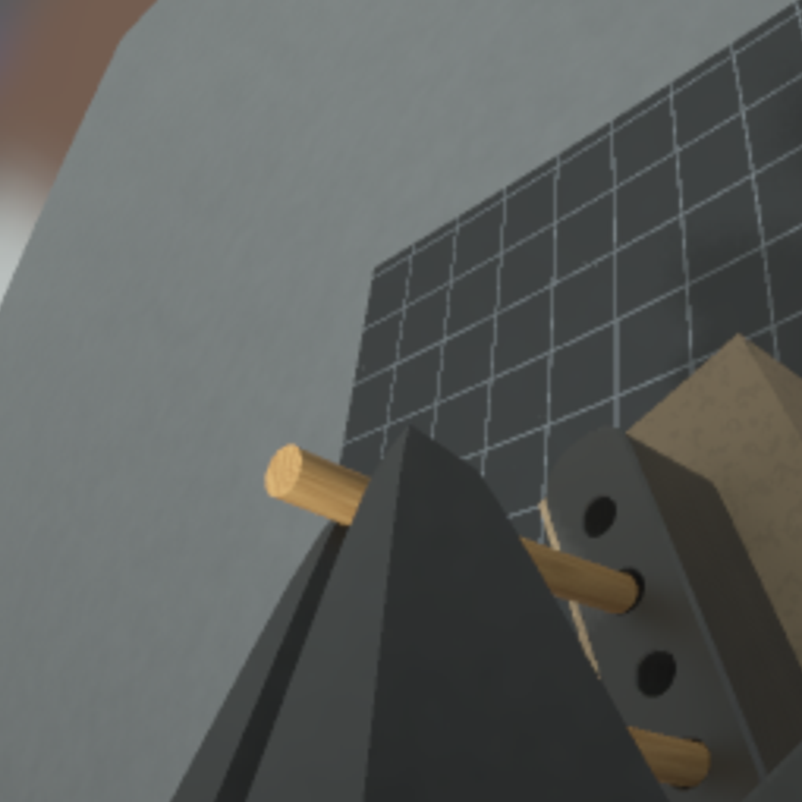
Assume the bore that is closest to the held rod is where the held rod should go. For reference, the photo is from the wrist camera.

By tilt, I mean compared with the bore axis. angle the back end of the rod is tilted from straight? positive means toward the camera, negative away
+5°
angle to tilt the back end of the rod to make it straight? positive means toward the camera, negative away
-5°
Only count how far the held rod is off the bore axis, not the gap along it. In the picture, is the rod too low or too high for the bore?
It's too low in the picture.
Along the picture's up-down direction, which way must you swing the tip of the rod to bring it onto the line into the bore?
Downward
